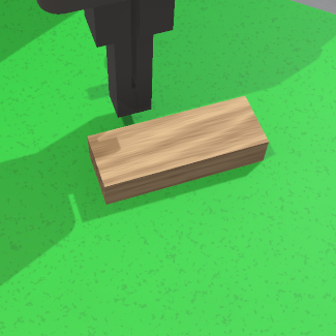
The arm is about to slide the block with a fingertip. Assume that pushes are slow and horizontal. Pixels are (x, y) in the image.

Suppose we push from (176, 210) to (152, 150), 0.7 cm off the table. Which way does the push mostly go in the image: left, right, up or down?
up

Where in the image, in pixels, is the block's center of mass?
(177, 148)

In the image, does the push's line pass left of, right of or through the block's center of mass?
Left of it

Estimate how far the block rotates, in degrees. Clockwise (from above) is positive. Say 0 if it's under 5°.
20
